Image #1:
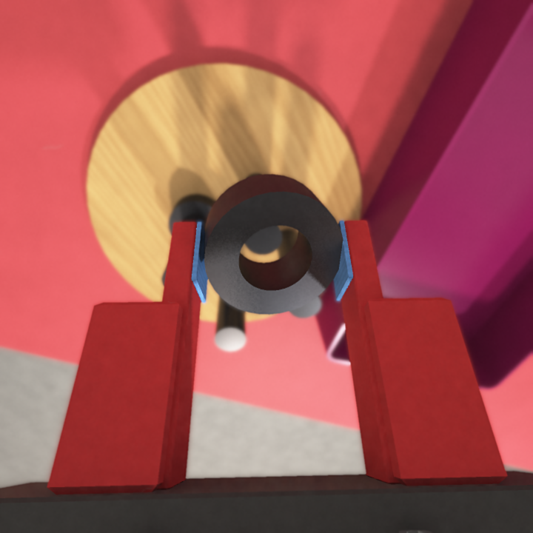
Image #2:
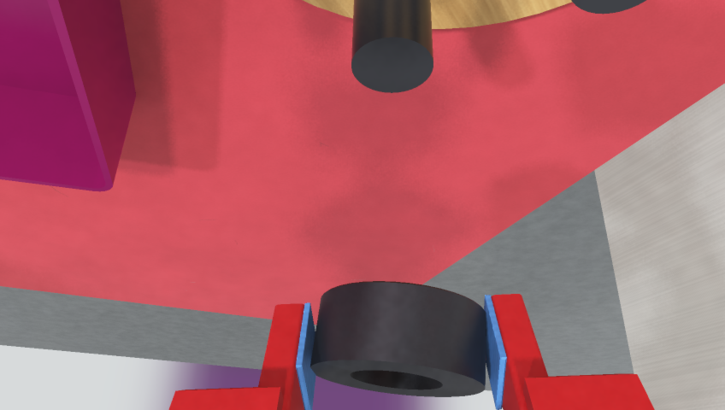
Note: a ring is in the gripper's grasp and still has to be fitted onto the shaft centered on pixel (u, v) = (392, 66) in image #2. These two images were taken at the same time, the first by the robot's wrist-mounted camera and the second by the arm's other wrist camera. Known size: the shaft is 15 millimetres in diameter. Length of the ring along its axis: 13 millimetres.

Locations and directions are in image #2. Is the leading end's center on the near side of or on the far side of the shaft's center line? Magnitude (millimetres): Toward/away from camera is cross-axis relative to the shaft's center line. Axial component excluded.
20.7 mm to the far side
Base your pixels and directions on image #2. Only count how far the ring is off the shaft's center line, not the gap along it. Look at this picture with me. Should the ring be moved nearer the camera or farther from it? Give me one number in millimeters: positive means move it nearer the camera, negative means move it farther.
+20.7 mm
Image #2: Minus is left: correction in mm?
-1.5 mm
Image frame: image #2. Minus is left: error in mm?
1.5 mm
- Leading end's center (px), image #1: (266, 234)
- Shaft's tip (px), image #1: (263, 238)
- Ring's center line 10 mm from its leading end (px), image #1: (273, 253)
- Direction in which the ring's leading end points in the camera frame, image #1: [-0.16, -0.52, 0.84]
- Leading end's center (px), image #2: (402, 309)
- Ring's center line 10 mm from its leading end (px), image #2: (397, 364)
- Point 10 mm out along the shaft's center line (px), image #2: (392, 111)
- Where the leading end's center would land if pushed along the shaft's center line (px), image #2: (400, 131)
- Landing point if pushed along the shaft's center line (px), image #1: (259, 185)
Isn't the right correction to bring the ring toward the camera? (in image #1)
No
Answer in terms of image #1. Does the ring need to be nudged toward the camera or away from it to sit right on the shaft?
Away from it
